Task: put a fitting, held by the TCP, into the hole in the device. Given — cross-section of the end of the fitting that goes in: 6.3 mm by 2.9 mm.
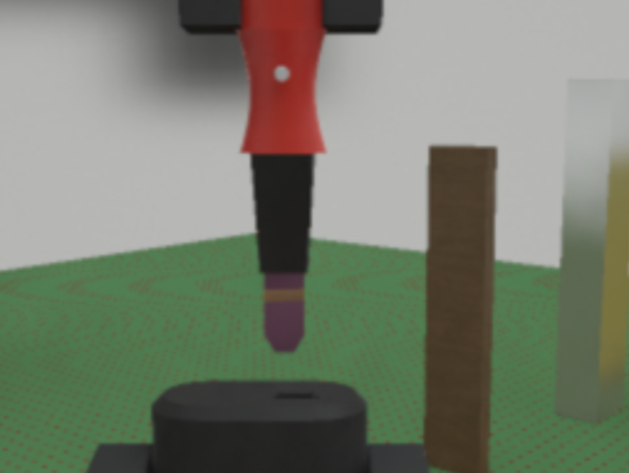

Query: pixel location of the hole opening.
(295, 394)
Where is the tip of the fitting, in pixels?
(284, 352)
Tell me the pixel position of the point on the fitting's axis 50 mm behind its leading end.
(281, 27)
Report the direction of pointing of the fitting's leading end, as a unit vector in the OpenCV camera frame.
[0.00, 0.99, 0.13]
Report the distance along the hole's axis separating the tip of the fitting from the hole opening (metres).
0.006 m
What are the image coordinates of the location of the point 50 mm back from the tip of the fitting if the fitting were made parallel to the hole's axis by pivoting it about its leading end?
(282, 26)
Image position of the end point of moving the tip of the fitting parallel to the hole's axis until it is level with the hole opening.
(285, 387)
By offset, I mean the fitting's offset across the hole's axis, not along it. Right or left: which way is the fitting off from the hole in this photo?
It's off to the left.
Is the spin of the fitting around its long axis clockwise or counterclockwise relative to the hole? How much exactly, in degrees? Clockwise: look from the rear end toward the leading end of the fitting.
Can't tell exactly from this view: somewhere between 24.0 degrees clockwise and 5.0 degrees counterclockwise. A closer look or another angle would help.
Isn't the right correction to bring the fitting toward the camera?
Yes
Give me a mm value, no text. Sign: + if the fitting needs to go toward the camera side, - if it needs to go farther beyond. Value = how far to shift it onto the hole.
4
